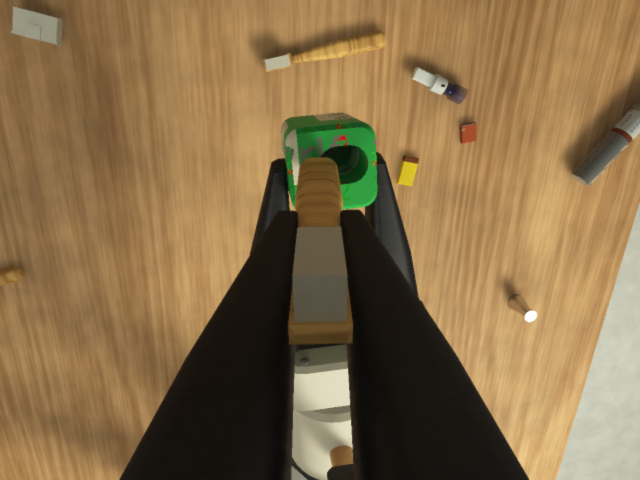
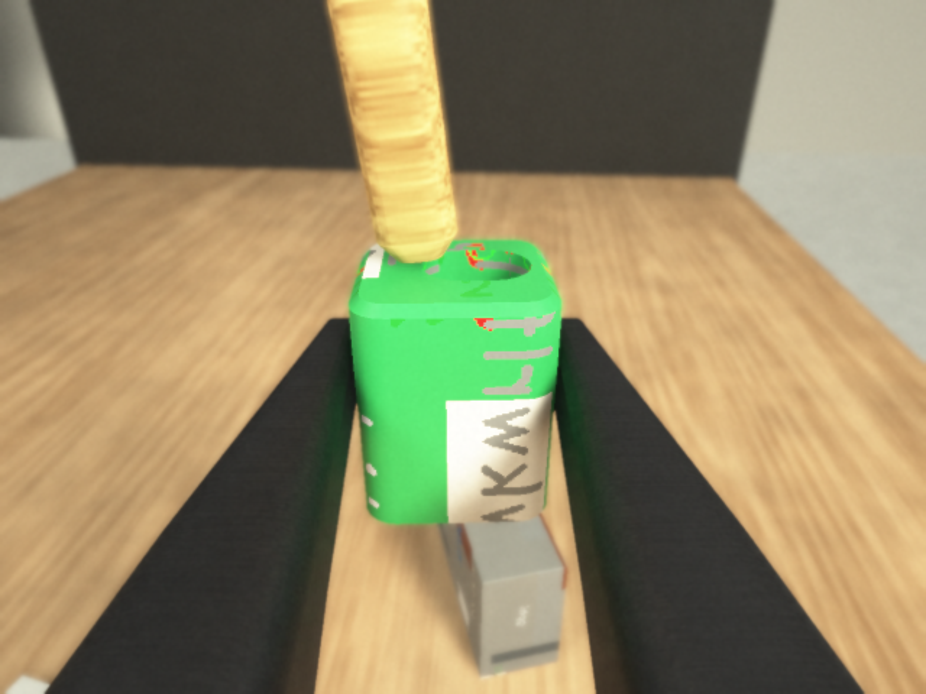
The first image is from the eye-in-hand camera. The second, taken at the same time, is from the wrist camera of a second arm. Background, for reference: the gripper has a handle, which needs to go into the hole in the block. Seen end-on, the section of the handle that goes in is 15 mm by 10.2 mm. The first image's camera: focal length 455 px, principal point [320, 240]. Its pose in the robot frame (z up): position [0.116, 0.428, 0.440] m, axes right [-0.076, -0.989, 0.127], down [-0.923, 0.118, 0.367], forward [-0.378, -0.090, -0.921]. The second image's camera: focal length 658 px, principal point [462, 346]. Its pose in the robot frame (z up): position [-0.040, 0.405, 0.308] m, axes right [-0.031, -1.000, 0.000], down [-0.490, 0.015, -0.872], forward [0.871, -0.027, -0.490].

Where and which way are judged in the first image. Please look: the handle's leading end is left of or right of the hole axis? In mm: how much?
10.3 mm left

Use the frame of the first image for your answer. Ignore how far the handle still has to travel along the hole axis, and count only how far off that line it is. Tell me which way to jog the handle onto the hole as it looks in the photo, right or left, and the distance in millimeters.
Right, 10.3 millimeters

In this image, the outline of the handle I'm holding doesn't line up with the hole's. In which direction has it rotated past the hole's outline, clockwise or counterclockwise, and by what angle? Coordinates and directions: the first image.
Clockwise, 3.6°.

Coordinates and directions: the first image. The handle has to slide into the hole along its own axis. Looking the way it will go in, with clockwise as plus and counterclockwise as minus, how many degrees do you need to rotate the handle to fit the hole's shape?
-3.6°
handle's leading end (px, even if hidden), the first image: [318, 167]
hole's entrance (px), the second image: [476, 264]
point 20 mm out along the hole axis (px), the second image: [477, 154]
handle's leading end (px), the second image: [420, 255]

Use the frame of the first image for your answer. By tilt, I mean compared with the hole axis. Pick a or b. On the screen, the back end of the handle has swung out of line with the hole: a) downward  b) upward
a

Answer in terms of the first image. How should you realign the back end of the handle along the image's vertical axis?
Tilt it up
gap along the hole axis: 1.8 mm

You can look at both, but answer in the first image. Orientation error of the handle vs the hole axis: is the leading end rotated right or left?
right
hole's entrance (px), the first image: [343, 165]
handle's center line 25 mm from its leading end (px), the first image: [318, 186]
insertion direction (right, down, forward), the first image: [-0.13, -0.35, 0.93]
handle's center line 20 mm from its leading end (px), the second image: [401, 145]
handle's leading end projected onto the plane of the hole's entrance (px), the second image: [420, 264]

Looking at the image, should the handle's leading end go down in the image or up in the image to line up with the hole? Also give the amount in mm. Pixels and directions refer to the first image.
0.4 mm up
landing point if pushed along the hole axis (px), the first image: [317, 166]
